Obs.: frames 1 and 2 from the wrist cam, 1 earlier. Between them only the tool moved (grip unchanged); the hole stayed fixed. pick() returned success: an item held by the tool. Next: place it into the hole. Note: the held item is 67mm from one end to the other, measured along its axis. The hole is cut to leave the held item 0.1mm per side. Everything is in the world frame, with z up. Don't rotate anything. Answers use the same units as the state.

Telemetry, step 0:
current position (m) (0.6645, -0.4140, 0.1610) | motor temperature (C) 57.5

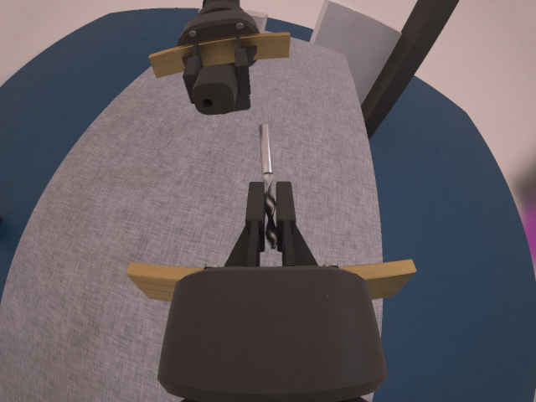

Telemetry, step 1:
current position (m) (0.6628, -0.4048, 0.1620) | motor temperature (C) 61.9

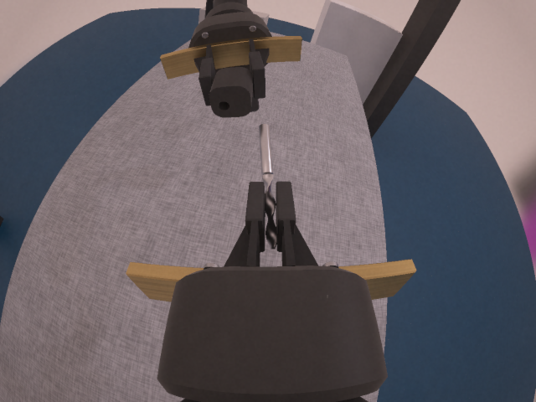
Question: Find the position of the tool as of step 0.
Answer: (0.6645, -0.4140, 0.1610)

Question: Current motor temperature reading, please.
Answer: 61.9 C
